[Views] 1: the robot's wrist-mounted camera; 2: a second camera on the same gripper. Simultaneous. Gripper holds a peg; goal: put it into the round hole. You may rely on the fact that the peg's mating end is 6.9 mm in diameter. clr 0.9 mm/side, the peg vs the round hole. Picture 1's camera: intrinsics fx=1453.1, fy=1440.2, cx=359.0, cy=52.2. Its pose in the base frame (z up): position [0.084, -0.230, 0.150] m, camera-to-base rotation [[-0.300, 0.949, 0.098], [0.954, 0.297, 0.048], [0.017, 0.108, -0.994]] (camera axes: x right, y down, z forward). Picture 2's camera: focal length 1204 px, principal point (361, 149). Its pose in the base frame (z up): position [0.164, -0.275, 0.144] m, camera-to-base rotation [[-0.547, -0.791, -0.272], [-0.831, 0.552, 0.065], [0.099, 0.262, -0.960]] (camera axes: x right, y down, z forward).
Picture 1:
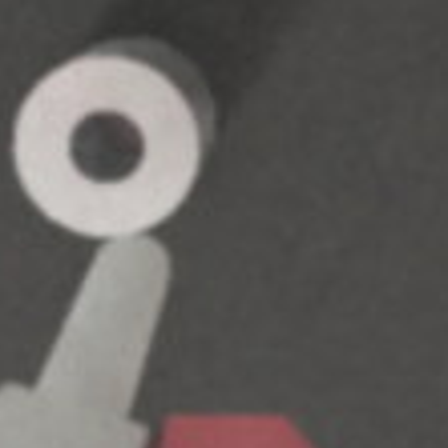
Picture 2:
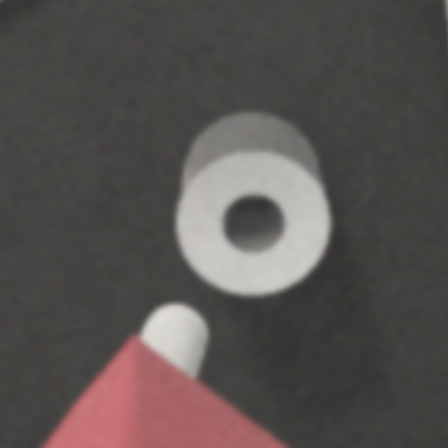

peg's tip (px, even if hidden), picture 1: (133, 265)
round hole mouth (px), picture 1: (106, 147)
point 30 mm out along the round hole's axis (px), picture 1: (56, 202)
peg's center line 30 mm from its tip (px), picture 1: (79, 408)
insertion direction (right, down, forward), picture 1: [-0.02, -0.11, 0.99]
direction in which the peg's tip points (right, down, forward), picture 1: [-0.02, -0.21, 0.98]
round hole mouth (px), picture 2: (253, 224)
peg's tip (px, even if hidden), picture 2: (176, 332)
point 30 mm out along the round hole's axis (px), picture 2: (257, 308)
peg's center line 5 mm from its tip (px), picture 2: (171, 348)
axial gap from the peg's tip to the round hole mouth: 31.2 mm
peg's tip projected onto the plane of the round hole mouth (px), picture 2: (187, 239)
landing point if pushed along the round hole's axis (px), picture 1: (171, 196)
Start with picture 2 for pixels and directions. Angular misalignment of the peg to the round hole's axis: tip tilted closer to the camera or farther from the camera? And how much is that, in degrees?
farther, 3°
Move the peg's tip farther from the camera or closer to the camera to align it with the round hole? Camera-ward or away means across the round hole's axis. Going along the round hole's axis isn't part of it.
closer
